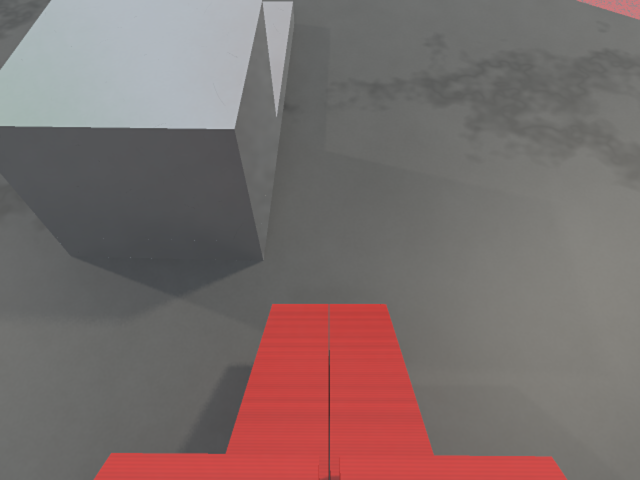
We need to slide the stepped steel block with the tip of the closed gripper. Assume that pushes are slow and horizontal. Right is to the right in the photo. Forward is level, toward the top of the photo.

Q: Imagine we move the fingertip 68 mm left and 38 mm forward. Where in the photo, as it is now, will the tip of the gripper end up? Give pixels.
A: (83, 220)

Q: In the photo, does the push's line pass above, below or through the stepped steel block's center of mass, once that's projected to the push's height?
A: Below it

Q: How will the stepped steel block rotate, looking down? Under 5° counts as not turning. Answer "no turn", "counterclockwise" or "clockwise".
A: clockwise
